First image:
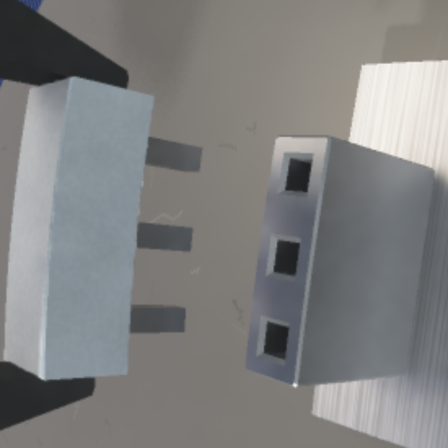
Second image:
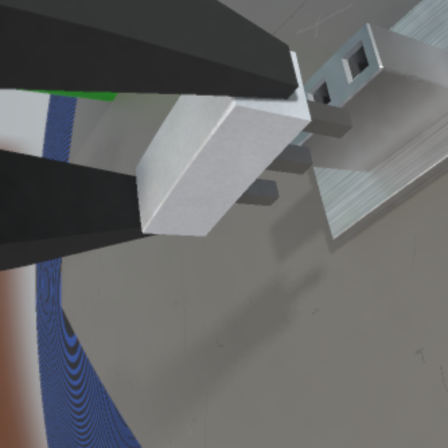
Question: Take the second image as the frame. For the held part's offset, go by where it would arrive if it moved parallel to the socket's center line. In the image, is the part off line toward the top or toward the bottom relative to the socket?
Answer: Toward the bottom

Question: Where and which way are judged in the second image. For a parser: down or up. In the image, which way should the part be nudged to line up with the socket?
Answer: up

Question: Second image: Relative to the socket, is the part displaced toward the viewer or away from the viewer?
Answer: Toward the viewer

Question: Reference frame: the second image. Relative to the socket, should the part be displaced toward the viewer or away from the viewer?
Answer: Away from the viewer

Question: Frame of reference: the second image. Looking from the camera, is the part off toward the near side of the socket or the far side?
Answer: Near side

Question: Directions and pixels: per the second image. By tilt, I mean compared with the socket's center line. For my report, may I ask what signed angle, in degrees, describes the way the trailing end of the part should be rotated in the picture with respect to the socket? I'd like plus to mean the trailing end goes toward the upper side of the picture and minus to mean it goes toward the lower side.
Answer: -2°

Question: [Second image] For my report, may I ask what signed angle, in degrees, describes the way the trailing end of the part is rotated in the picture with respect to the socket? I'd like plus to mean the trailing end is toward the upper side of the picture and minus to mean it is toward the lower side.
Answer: +2°

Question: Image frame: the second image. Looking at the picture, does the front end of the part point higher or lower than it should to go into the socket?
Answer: lower

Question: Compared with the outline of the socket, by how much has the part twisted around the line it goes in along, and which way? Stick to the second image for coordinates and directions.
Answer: Anticlockwise, 2°.

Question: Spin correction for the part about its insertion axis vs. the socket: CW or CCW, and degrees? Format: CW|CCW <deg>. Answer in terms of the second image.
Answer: CW 2
